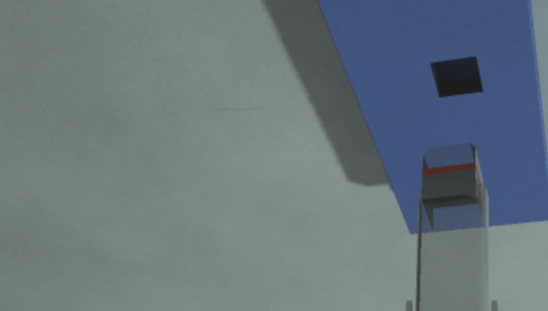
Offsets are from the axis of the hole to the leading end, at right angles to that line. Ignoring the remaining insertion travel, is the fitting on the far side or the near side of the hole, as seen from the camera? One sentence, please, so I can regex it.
It is on the near side.
